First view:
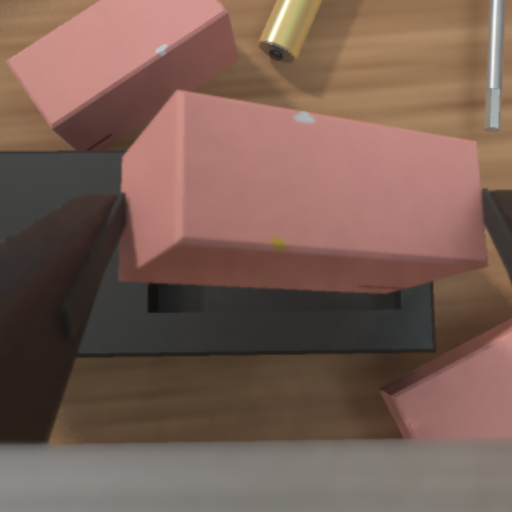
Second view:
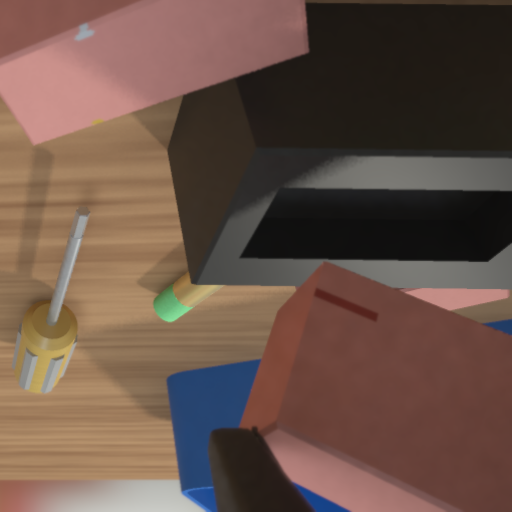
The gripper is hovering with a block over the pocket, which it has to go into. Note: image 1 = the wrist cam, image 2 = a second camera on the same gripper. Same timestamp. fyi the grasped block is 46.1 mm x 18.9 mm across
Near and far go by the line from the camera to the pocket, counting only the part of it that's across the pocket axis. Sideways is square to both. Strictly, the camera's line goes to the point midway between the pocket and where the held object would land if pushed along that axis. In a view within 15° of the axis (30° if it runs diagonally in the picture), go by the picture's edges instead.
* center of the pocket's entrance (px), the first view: (274, 256)
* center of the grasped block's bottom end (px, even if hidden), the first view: (261, 231)
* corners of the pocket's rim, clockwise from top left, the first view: (150, 203), (397, 200), (401, 309), (147, 313)
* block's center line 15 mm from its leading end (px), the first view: (302, 208)
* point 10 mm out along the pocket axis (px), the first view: (271, 249)
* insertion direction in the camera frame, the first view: [-0.01, 0.17, 0.99]
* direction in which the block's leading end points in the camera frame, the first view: [-0.47, 0.23, 0.85]
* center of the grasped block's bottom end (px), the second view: (447, 346)
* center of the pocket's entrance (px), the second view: (392, 228)
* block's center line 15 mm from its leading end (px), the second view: (433, 434)
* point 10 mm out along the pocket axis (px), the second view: (414, 276)
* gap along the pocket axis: 22.1 mm
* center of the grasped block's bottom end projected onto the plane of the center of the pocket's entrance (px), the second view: (395, 232)
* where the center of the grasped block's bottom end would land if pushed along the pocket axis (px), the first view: (268, 248)
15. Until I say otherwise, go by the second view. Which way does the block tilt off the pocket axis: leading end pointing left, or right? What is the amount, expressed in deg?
23.7° right
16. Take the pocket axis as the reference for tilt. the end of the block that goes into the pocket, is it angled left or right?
right
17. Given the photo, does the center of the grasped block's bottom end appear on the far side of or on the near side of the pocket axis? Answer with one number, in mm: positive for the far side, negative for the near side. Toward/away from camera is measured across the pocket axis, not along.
1.9
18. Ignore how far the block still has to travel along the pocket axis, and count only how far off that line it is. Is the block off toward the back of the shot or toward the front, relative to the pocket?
Toward the back
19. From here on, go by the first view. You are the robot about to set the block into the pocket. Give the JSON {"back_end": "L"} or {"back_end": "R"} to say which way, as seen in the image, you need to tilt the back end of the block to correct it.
{"back_end": "L"}
